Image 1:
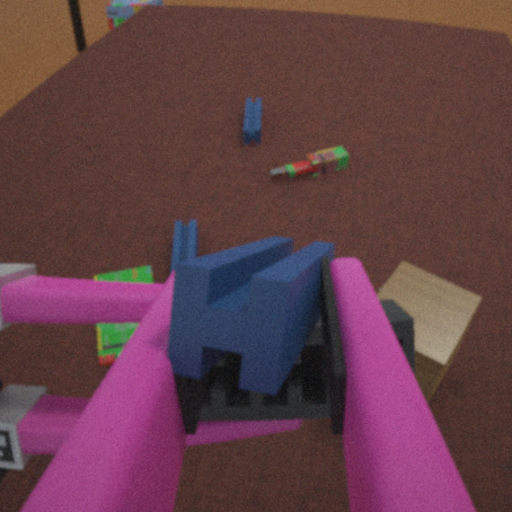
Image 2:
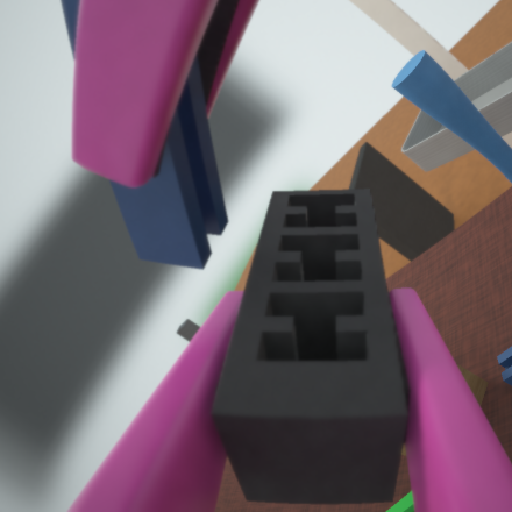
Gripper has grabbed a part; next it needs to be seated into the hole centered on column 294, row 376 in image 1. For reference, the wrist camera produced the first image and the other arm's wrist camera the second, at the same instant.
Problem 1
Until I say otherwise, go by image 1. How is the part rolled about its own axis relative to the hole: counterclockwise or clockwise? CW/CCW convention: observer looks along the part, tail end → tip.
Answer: Clockwise
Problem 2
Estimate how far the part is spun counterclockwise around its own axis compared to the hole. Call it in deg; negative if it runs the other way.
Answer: -9.2
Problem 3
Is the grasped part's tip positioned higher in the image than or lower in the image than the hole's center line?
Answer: Higher
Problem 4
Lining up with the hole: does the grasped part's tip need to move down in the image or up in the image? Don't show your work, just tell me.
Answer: Down
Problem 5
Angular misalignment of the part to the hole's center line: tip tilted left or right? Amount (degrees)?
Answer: Right, 10.2 degrees
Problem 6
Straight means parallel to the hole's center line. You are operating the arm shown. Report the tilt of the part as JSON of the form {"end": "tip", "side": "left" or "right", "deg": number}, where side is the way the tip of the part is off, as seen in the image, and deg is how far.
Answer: {"end": "tip", "side": "right", "deg": 10.2}
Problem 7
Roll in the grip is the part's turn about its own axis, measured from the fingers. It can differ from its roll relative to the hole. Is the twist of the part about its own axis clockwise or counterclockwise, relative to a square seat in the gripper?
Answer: Clockwise
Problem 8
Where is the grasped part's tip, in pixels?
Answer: (301, 270)
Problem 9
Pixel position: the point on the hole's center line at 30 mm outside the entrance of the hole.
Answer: (294, 415)
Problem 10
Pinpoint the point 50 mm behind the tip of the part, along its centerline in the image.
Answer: (260, 302)
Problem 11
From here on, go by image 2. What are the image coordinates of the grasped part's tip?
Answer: (184, 240)
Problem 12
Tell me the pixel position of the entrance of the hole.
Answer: (318, 256)
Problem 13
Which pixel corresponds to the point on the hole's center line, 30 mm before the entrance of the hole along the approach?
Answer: (312, 134)
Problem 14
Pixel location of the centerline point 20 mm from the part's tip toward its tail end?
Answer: (165, 173)
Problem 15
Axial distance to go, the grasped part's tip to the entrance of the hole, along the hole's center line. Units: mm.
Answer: 2.4 mm
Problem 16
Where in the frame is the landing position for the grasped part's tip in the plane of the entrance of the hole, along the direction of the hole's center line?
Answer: (186, 248)
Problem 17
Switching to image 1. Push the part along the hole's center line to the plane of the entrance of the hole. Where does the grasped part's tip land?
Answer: (301, 269)
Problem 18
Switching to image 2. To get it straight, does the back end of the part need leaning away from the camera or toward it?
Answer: Away from the camera
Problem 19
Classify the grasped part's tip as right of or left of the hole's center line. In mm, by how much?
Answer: Left, 31.8 mm
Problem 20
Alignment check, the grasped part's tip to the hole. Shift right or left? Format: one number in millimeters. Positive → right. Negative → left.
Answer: 31.8
